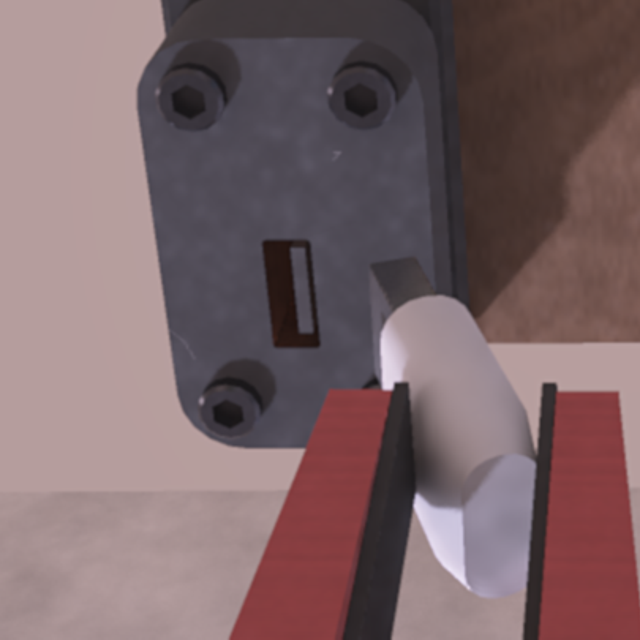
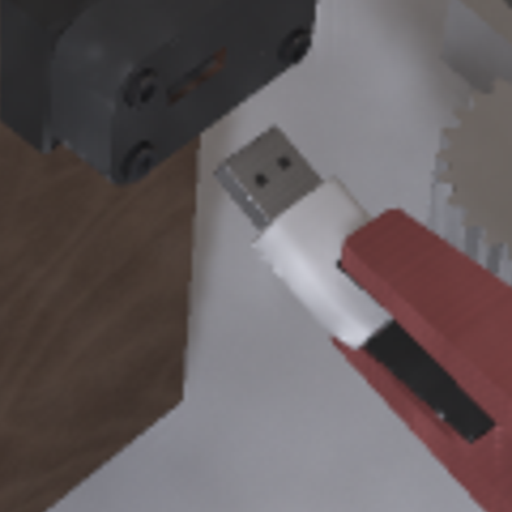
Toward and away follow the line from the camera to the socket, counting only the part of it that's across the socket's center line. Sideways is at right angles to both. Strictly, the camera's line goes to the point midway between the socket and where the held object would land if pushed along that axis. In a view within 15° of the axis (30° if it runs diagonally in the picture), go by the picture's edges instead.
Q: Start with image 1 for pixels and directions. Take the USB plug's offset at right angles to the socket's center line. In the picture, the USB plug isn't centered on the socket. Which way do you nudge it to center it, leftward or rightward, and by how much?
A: Leftward, 10.0 mm
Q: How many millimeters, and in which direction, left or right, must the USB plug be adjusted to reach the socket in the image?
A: 10.0 mm, left
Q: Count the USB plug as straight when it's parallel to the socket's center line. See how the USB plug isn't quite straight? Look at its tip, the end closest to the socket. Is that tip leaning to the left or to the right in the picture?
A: Left
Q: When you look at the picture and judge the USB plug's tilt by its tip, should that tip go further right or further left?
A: The tip should go further right.
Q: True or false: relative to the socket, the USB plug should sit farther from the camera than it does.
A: True
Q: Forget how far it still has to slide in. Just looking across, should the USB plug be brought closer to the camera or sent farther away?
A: farther away
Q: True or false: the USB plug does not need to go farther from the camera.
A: False
